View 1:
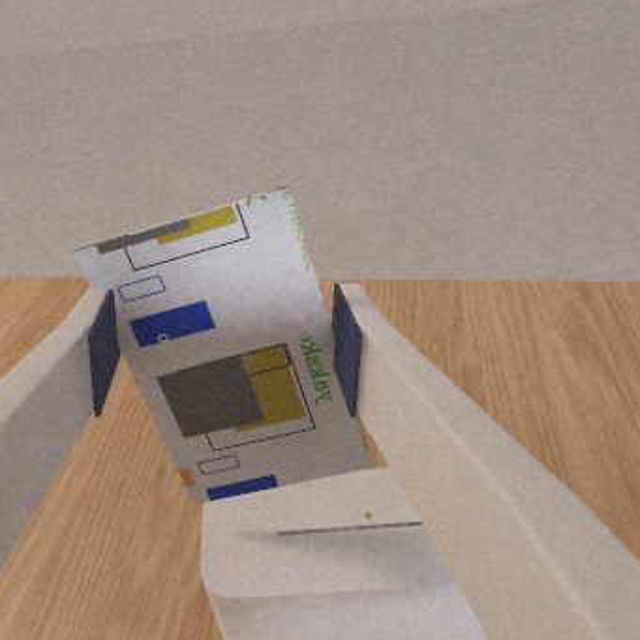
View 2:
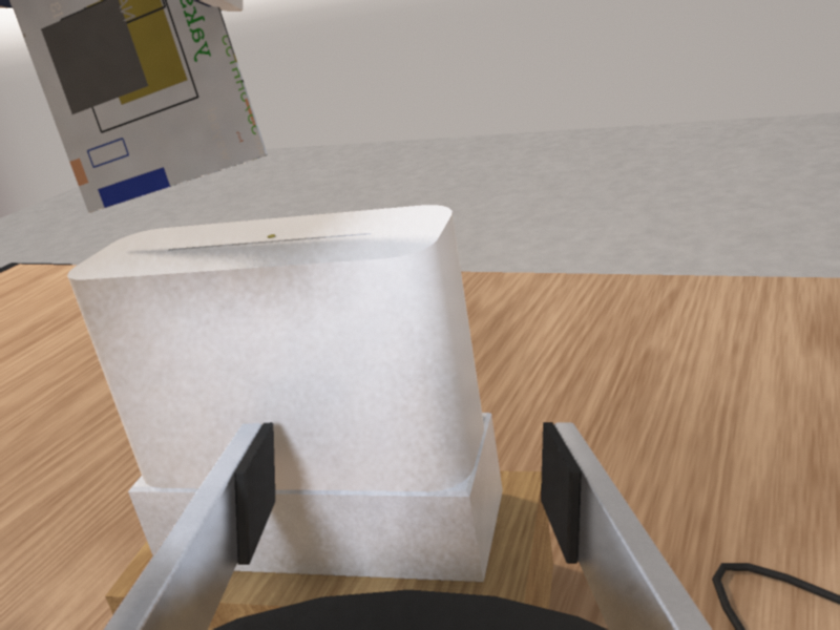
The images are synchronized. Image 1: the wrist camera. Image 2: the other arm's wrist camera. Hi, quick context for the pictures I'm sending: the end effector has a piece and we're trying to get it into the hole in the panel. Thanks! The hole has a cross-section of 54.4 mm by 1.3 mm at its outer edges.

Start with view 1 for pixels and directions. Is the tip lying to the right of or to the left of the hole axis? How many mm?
Left, 24 mm

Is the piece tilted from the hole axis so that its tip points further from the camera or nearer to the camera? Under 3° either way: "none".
Nearer

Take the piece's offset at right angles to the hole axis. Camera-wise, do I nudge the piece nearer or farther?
nearer

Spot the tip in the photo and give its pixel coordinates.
(282, 485)

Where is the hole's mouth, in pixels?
(370, 527)

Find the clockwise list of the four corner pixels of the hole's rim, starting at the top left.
(280, 531), (462, 518), (463, 522), (280, 535)

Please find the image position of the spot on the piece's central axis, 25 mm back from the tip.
(255, 418)

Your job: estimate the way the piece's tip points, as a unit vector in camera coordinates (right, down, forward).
[0.32, 0.88, 0.36]

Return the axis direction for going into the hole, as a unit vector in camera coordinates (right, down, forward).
[0.15, 0.82, 0.55]

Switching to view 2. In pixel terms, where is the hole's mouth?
(266, 241)

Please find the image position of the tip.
(174, 185)

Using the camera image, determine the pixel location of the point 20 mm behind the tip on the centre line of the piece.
(146, 106)

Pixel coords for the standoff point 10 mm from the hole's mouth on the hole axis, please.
(256, 202)

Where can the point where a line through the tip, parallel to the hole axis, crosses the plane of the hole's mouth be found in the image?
(190, 240)

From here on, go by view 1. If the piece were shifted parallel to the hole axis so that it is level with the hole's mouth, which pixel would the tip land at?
(287, 514)

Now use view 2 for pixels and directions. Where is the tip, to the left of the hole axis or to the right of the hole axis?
Left

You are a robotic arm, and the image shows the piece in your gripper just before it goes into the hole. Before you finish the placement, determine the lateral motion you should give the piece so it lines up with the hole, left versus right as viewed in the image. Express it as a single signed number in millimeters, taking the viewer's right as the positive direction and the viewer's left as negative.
+18 mm
